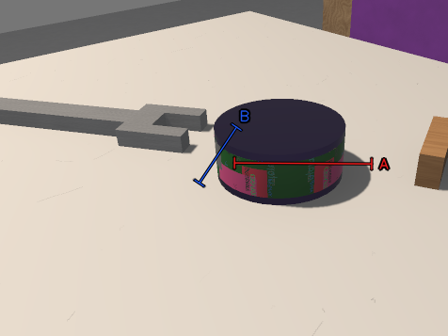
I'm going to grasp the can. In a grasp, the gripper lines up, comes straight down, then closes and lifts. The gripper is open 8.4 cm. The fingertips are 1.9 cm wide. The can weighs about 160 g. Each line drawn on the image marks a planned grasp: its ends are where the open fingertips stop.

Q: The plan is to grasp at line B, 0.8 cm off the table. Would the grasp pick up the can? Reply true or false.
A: false
